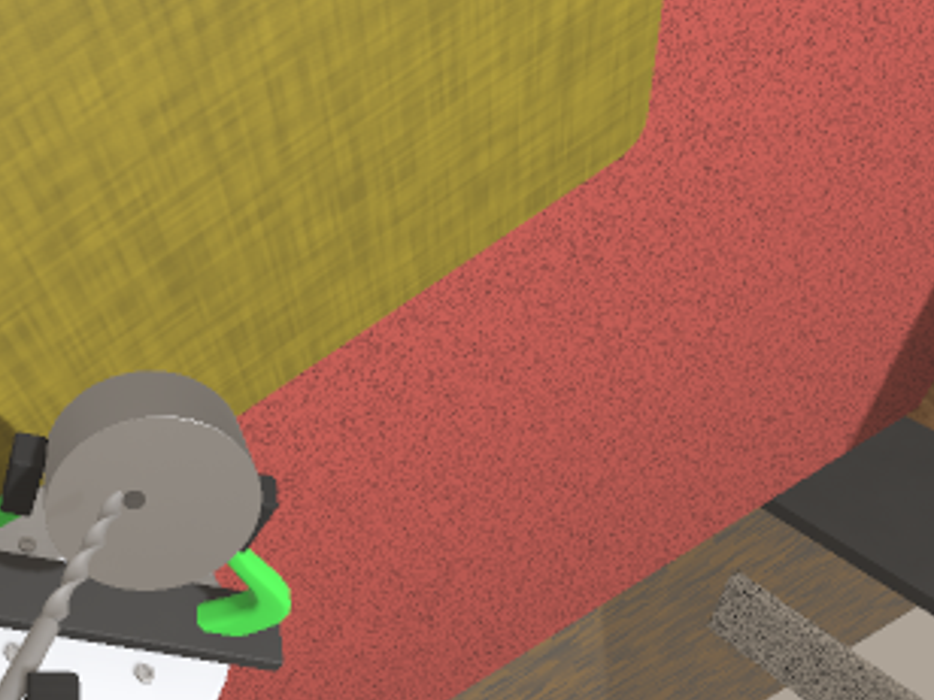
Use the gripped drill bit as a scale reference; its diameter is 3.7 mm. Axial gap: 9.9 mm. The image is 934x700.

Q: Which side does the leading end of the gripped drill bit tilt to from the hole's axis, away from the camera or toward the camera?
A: Away
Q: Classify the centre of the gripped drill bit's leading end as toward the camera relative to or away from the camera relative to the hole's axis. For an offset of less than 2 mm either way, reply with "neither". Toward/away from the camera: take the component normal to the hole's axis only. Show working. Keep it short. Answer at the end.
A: Leading end at (117, 498), hole at (134, 500)
Gap along the axis ≈ 9.9 mm
Pushed straight in, it lands at (113, 468)
Its miss has a component of 34.4 px toward the camera
Scale that way ≈ 4.3 px/mm
Offset = 34.4 / 4.3 = 8.0 mm
Answer: Toward
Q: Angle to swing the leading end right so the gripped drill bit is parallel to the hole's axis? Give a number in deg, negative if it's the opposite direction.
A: -20
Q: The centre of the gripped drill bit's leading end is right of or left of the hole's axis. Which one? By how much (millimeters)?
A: Left, 3.0 mm
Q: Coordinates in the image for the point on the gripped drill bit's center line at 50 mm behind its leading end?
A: (9, 693)
